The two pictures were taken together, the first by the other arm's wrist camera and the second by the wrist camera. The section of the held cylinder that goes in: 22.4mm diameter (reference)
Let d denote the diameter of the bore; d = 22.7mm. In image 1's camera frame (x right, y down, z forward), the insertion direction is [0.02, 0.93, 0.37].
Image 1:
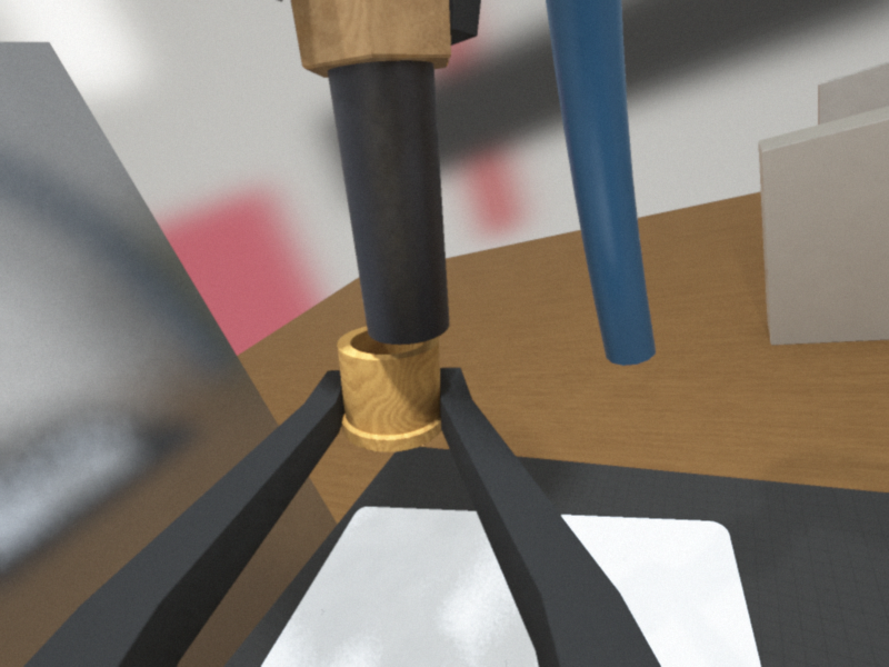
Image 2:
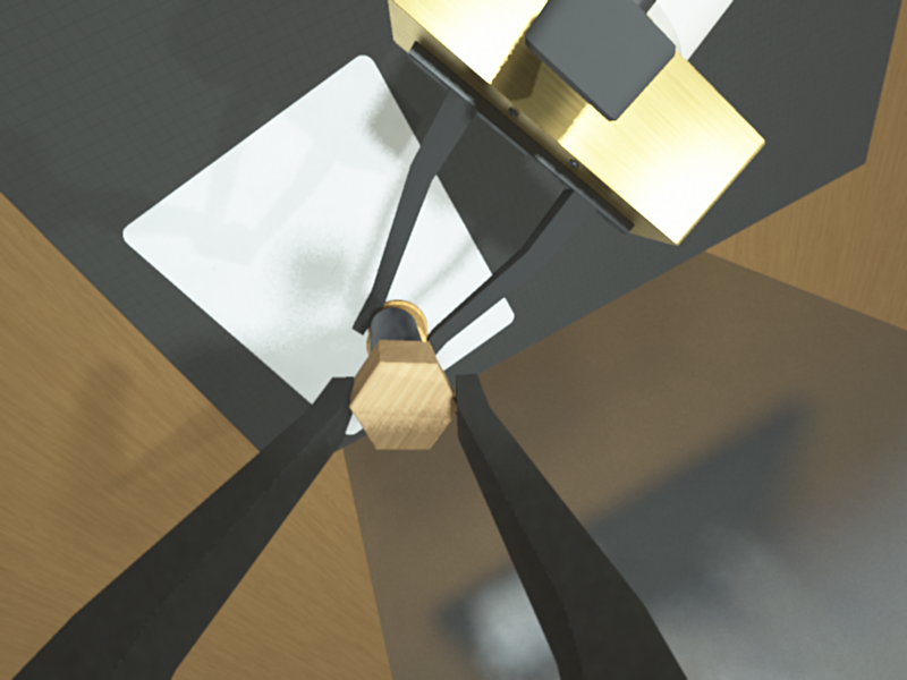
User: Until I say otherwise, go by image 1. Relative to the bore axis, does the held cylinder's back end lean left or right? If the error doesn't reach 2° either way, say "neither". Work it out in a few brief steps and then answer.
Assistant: Tip at (408, 326)
50 mm back along its center line: (386, 120)
If it were straight, that would be at (398, 121)
The difference has a component of 12.4 px left
At about 4.44 px/mm, that's 12.4 / 4.44 = 2.8 mm
Its back end leans asin(2.8 / 50) = 3° that way, so its tip points right
=> left
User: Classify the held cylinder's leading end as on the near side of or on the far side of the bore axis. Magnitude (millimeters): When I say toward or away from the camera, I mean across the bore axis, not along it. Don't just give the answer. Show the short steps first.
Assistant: Image 1: tip at (408, 326), bore at (388, 339)
Image 2: tip at (393, 330), bore at (396, 346)
Let g be the gap along the axis, d the offset away from image 1's camera, and s the offset to the right in image 1
s ≈ 5.9 mm
In image 1 it looks 3.3 mm out along the axis: 0.93 g + 0.36 d - 0.01 s = 3.3
In image 2 it looks -7.4 mm out along the axis: 0.37 g + 0.86 d - 0.35 s = -7.4
Solving: g = 7.2 mm, d = -9.3 mm
=> 9.3 mm to the near side
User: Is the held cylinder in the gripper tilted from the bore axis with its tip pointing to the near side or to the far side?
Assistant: far side
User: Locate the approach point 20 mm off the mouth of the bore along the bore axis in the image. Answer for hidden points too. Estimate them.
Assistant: (384, 273)
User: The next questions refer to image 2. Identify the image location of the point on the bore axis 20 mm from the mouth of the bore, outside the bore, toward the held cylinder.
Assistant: (394, 362)
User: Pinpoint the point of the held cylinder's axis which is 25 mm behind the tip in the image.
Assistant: (396, 347)
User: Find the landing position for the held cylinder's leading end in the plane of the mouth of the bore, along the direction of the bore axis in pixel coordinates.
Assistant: (394, 325)
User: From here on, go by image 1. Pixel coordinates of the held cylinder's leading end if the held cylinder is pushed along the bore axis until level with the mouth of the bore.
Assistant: (409, 350)
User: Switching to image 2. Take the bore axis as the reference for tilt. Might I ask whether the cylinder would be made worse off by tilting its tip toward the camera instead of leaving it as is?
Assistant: No
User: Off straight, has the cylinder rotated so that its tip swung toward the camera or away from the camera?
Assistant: Away from the camera
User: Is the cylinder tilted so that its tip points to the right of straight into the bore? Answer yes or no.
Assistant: no
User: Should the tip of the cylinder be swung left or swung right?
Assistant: It should be swung right.
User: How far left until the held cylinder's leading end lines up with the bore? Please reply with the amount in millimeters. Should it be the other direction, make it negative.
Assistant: -2.1
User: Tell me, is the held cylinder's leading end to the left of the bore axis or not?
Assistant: yes
